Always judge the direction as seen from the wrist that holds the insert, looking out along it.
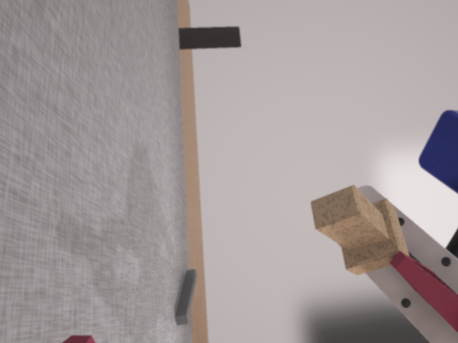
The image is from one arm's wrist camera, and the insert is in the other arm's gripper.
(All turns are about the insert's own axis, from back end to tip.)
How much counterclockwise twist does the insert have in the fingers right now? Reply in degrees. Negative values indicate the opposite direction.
29.7
